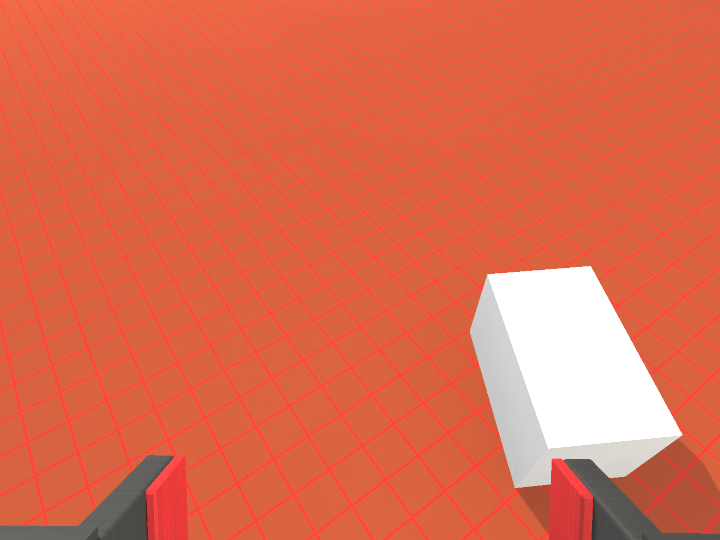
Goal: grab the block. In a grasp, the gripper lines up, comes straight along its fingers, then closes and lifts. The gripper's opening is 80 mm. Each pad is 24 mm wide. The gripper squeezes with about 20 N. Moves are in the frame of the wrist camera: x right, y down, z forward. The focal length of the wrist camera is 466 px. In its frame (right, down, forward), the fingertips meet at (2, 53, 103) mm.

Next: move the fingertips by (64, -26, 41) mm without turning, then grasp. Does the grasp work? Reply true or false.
true

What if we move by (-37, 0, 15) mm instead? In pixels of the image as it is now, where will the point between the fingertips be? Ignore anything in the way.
(221, 476)

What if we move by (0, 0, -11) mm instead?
(368, 535)

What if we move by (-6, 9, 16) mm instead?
(344, 510)

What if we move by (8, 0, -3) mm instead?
(403, 513)
